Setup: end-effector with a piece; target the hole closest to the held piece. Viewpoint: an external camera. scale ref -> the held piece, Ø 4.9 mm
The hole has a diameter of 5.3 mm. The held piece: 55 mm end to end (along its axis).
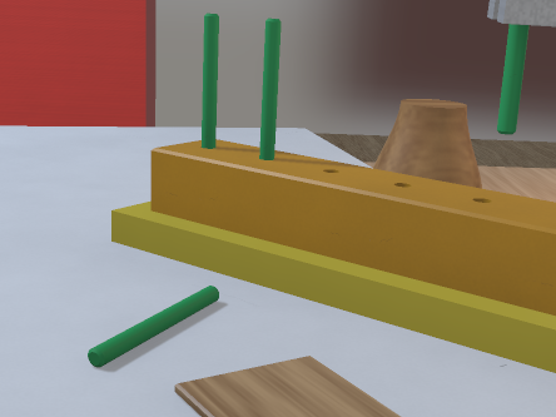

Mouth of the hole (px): (482, 200)
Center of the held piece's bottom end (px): (506, 133)
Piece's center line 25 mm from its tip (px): (517, 35)
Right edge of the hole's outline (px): (491, 201)
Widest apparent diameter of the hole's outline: 19 px
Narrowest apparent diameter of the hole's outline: 4 px
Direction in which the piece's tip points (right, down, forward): [-0.04, 0.96, 0.29]
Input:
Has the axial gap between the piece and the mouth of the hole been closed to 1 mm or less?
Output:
No
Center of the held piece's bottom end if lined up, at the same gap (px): (491, 129)
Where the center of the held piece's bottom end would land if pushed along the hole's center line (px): (495, 207)
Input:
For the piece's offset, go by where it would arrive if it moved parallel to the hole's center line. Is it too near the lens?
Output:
Yes
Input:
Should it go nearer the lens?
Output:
No
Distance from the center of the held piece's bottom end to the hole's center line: 7.4 mm
